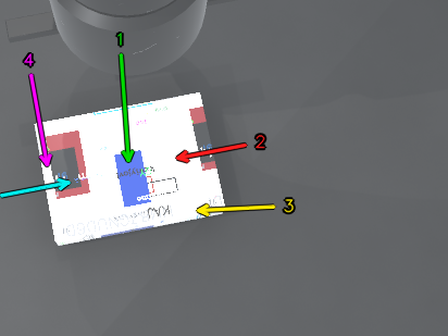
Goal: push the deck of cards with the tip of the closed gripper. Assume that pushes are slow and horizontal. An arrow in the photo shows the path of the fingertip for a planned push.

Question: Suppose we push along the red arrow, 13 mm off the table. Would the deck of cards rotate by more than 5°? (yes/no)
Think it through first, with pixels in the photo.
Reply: The push goes from [245, 145] to [178, 158].
In the photo, it goes mostly left.
The center of mass is at [129, 169].
The push's line passes through the center of mass.
Pushing left, through the center of mass, slides it with almost no turn.
Answer: no
